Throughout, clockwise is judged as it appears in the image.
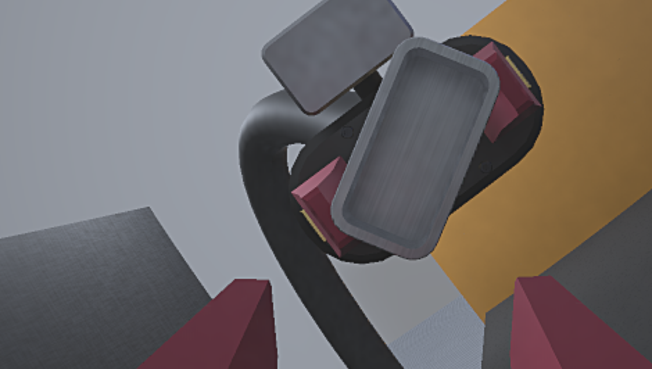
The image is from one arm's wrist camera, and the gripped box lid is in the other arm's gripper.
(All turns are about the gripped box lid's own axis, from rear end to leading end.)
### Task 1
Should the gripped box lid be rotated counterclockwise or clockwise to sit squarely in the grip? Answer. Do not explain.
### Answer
clockwise
